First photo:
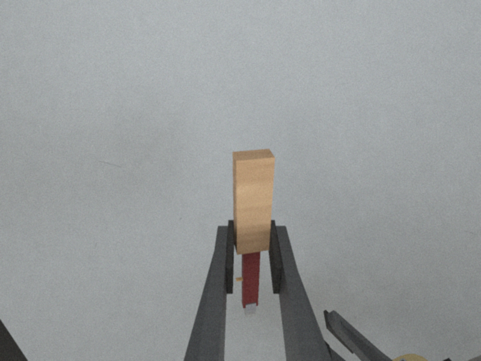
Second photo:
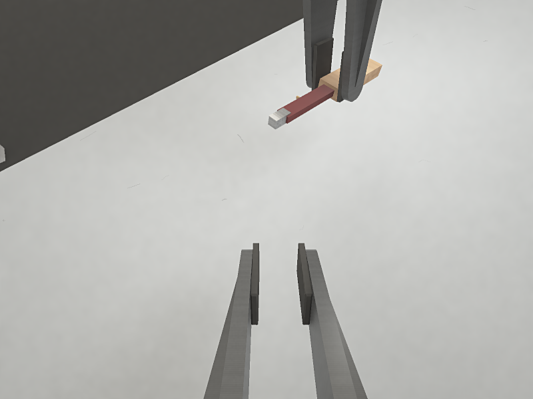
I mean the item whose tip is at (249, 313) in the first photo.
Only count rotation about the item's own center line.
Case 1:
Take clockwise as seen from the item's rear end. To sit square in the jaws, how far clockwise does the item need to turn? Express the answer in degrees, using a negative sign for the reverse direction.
11
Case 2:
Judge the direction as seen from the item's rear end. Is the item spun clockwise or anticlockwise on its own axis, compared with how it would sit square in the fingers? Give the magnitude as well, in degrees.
anticlockwise, 11°
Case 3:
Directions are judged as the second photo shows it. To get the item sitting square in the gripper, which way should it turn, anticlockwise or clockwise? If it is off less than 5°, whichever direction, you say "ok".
anticlockwise
